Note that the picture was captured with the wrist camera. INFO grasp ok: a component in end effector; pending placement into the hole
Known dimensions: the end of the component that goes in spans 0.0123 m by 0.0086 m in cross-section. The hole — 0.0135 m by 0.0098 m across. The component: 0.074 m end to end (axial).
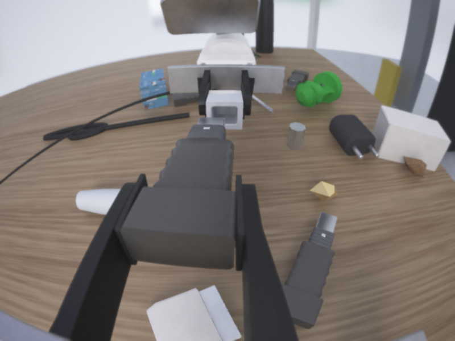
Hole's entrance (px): (224, 115)
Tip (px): (212, 125)
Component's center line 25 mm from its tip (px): (205, 149)
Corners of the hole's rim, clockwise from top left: (211, 107), (237, 107), (237, 124), (211, 124)
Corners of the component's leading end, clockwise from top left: (200, 117), (224, 117), (224, 133), (200, 132)
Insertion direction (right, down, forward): [0.01, -0.56, 0.83]
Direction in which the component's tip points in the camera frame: [0.05, -0.53, 0.85]
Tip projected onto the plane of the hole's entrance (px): (214, 115)
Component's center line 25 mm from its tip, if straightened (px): (208, 151)
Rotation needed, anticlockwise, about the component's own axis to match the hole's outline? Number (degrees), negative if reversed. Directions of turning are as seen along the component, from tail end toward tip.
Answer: 0.0
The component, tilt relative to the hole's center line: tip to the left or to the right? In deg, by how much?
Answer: 2.8° right
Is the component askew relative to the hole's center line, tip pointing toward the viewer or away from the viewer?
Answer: Away
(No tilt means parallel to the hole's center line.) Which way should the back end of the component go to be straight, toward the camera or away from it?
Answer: Away from the camera, by 1.6°.
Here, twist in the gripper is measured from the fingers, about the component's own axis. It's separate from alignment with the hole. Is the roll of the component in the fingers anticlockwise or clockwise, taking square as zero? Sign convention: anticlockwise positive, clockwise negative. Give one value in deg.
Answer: 0.0
